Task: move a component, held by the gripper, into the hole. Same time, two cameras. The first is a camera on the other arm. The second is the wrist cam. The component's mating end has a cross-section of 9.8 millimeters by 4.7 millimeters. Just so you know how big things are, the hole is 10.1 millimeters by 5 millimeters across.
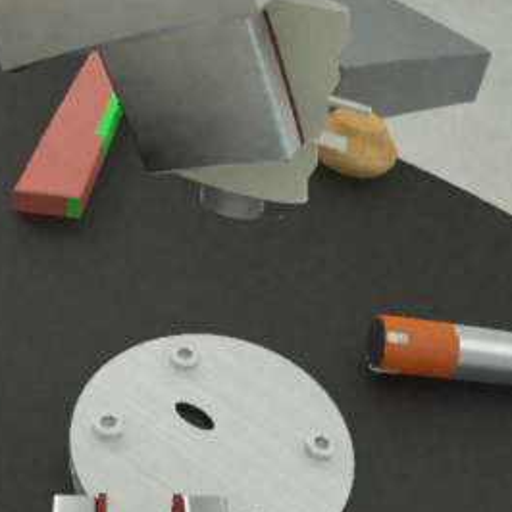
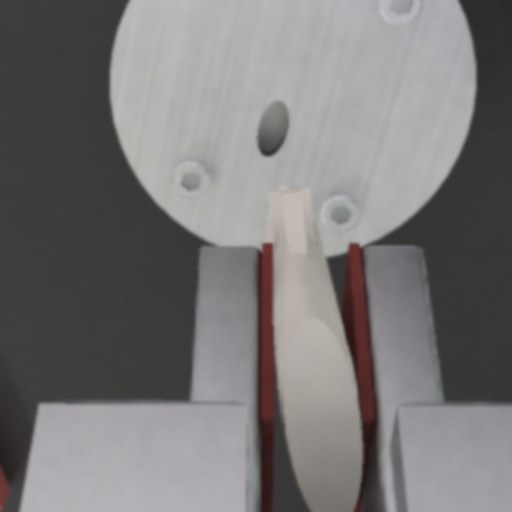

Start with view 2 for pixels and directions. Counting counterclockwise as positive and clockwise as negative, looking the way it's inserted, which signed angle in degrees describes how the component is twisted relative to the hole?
21°

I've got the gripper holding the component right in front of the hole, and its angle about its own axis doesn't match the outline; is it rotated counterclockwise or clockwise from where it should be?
It's rotated 21° counterclockwise from where it should be.

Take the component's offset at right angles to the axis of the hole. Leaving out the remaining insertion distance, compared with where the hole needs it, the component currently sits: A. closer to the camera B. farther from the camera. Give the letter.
B

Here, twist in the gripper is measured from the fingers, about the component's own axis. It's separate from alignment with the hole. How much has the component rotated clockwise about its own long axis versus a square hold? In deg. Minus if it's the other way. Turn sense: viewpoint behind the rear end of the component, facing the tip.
-7

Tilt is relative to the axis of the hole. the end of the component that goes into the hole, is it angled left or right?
left

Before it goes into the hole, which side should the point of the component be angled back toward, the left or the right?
It should be angled back toward the right.
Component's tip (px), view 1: (230, 207)
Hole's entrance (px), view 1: (194, 415)
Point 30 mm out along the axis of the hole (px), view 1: (216, 314)
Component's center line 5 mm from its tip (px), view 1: (234, 182)
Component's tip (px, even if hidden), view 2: (294, 260)
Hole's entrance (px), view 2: (273, 129)
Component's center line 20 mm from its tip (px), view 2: (307, 337)
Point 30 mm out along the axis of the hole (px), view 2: (274, 187)
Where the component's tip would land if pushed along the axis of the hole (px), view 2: (285, 132)
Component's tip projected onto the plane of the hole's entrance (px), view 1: (188, 421)

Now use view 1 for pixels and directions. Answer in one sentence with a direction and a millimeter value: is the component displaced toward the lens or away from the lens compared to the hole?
It is displaced 1.9 mm toward the lens.

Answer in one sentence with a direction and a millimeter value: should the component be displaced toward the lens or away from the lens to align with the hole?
It should be displaced 1.9 mm away from the lens.

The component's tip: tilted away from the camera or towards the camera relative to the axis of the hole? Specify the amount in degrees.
2° away

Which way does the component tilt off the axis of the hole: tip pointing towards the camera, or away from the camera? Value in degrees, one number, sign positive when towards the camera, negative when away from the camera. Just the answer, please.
-2
